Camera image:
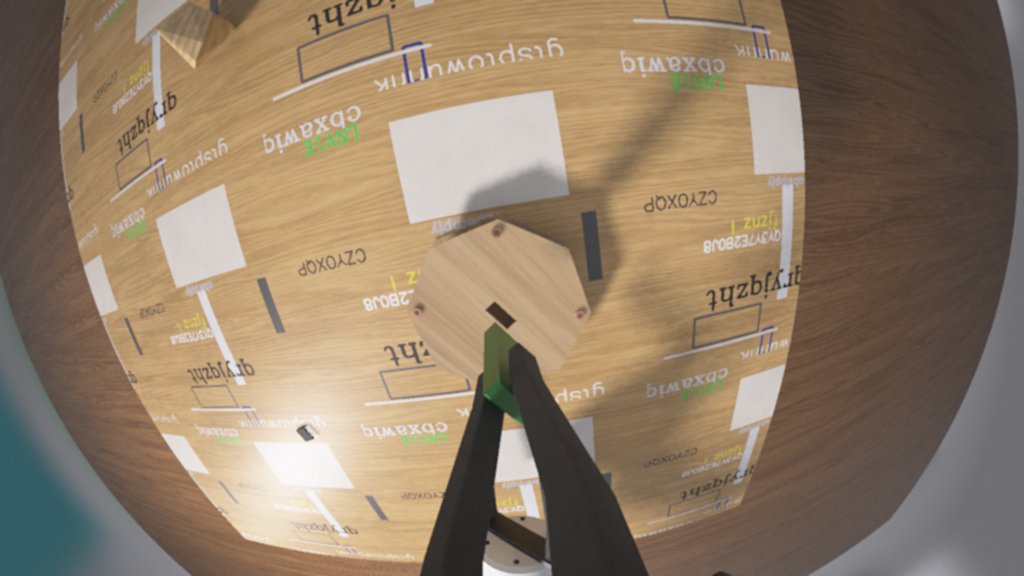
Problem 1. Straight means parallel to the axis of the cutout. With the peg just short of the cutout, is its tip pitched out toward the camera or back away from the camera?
Back away from the camera
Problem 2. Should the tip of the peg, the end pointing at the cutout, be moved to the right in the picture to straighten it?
Yes
